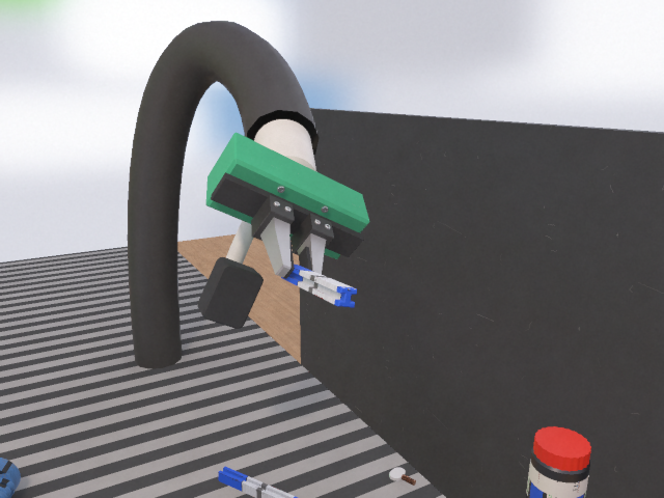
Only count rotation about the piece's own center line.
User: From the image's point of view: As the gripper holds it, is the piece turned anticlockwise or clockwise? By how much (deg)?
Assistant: Anticlockwise, 14°
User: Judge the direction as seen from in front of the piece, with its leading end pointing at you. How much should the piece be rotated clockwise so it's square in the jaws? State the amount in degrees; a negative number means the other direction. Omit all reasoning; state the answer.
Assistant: +14
